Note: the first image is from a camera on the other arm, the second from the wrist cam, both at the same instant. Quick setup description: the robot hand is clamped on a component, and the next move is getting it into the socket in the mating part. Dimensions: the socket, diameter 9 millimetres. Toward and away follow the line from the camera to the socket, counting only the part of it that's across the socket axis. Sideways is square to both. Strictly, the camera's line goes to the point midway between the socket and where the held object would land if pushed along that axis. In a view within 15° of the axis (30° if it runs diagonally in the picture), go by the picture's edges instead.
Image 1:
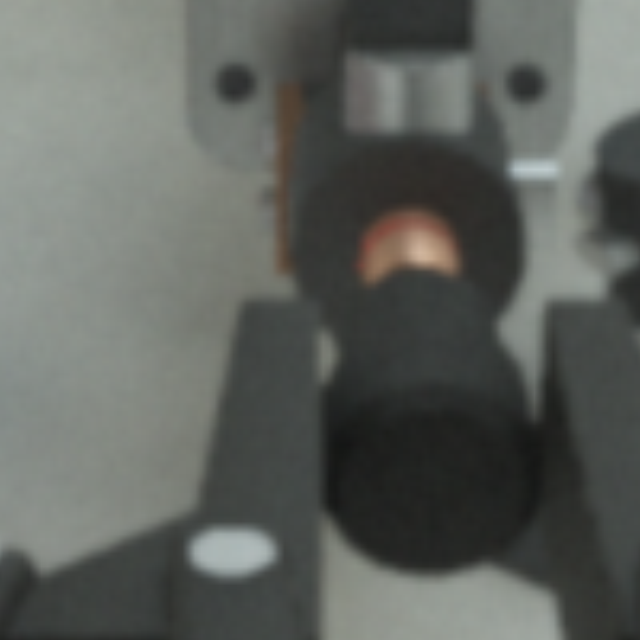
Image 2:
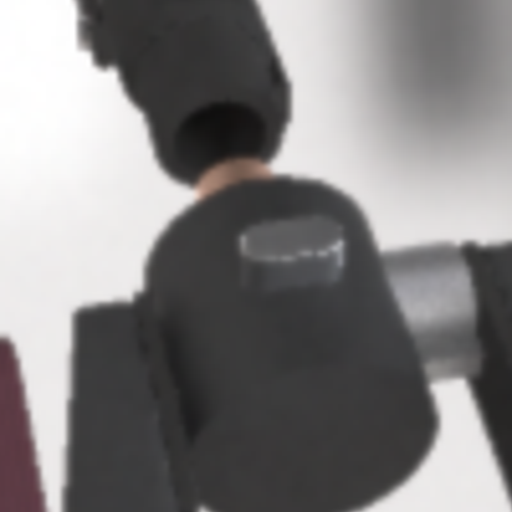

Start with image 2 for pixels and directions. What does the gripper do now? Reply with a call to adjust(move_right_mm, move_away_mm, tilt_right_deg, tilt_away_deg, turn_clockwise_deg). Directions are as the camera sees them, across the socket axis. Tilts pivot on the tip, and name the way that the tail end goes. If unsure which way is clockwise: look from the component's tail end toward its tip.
adjust(0.0, -0.1, 0, 0, 0)
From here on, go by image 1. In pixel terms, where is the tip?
x=413, y=302
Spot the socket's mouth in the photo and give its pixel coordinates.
x=418, y=340
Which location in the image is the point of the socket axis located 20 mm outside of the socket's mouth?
x=408, y=238
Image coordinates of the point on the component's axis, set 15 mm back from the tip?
x=406, y=228
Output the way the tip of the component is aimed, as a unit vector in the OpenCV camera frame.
[0.00, 0.48, -0.87]
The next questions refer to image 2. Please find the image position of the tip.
x=236, y=191
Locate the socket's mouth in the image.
x=220, y=139
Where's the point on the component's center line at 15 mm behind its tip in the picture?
x=273, y=311
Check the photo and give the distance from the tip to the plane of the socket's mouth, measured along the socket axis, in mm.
7.2
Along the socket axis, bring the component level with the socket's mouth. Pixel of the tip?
x=220, y=140
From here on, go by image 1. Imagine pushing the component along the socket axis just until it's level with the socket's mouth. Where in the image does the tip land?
x=417, y=340
